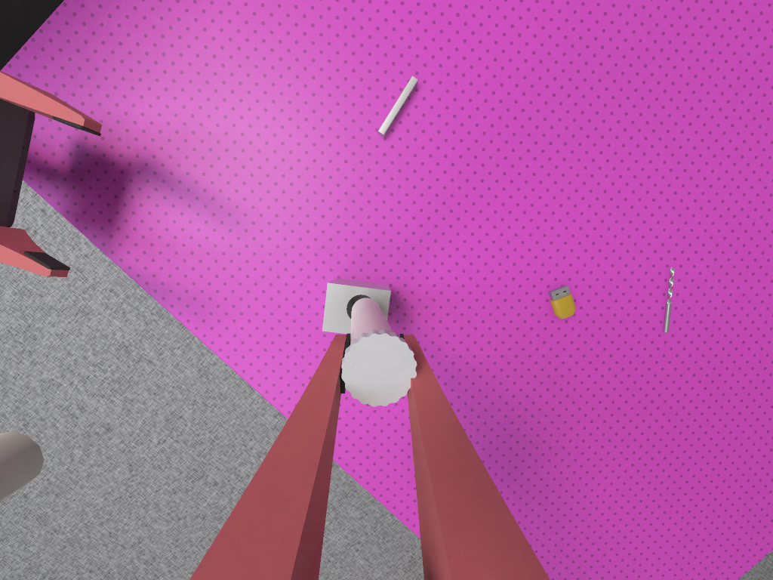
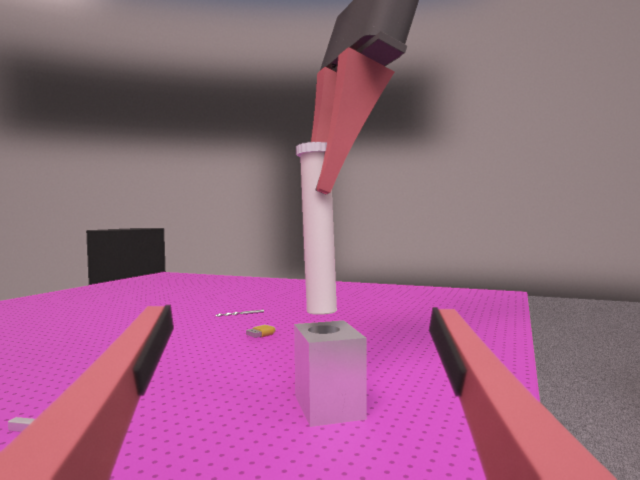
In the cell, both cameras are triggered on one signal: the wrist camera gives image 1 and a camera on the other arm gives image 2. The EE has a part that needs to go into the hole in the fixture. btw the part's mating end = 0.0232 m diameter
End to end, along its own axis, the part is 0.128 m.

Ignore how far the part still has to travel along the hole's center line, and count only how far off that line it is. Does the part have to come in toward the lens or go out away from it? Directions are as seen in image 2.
in
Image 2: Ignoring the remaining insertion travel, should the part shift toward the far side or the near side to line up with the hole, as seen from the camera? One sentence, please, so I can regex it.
It should shift toward the near side.
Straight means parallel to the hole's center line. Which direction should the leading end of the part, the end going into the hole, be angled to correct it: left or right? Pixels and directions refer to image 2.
left
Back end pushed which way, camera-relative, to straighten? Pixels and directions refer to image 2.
Toward the camera.
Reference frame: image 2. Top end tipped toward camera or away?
away
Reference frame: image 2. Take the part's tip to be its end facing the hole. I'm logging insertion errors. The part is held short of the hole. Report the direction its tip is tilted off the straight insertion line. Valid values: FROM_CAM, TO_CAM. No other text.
TO_CAM
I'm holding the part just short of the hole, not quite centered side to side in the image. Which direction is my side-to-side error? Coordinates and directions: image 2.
Leftward.
